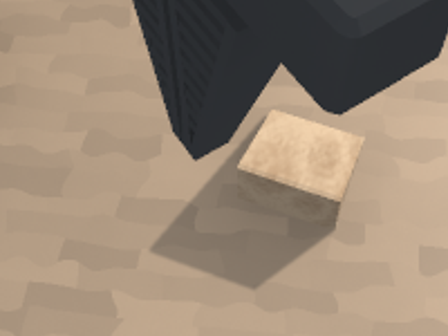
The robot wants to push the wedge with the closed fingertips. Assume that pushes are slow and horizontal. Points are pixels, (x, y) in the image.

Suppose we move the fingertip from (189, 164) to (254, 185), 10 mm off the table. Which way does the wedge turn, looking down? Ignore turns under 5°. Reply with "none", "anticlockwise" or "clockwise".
anticlockwise
